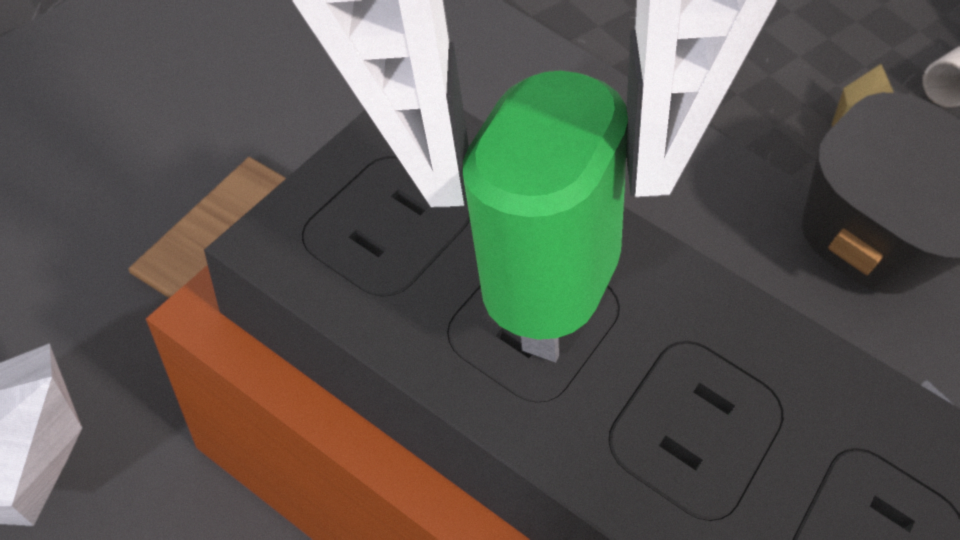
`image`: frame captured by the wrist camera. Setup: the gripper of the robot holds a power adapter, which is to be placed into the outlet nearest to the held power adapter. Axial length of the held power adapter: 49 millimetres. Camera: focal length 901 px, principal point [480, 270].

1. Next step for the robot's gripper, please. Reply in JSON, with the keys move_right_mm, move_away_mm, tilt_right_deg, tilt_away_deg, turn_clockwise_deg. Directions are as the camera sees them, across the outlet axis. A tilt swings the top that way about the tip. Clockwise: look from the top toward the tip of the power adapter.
{"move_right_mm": -3.7, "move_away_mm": 1.2, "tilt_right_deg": 12, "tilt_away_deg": 1, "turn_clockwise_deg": 10}

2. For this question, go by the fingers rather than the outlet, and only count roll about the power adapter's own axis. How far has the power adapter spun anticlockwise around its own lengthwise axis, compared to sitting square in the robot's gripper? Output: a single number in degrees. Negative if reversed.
-25

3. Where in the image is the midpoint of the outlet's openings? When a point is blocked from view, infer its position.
[535, 318]

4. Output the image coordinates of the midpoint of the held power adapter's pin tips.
[555, 325]

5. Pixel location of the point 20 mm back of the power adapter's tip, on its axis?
[551, 259]

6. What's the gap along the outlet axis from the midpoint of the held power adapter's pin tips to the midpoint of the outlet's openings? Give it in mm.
1.7 mm

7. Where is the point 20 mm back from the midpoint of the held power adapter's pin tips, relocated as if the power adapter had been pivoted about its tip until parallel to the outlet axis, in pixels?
[577, 263]

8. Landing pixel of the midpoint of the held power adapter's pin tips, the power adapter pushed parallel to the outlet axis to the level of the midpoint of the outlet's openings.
[553, 330]
